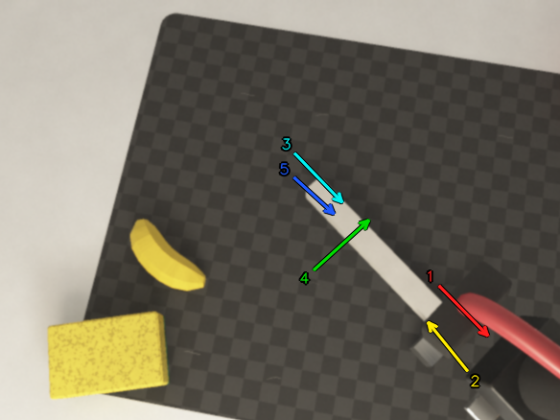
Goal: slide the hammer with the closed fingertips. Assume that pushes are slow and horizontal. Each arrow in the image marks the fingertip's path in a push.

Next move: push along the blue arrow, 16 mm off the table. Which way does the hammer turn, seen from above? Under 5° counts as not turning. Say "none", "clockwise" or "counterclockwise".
none
